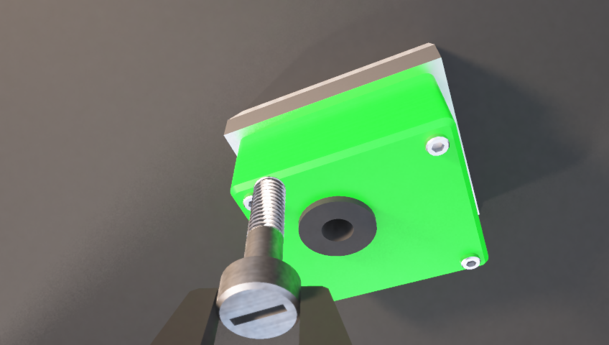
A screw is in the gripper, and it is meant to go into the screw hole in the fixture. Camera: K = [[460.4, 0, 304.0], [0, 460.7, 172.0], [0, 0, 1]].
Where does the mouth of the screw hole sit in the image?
[337, 230]

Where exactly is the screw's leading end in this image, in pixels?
[269, 188]

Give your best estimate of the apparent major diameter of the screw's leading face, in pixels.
32 px

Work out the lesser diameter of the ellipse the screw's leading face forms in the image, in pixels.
25 px

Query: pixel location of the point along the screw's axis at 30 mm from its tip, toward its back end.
[261, 284]

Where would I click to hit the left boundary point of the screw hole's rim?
[321, 230]

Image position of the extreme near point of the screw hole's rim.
[338, 218]

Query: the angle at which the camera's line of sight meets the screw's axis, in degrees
37°

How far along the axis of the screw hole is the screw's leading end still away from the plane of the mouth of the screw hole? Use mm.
4 mm

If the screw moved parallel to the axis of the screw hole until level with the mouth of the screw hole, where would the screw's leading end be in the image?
[270, 177]

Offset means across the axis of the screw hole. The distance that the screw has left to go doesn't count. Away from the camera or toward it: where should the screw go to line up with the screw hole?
Away from it

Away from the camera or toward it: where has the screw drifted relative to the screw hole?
Toward it

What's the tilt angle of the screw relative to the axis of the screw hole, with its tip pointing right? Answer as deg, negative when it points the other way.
-1

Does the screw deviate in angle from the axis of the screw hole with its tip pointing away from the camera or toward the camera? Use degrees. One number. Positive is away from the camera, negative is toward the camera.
4
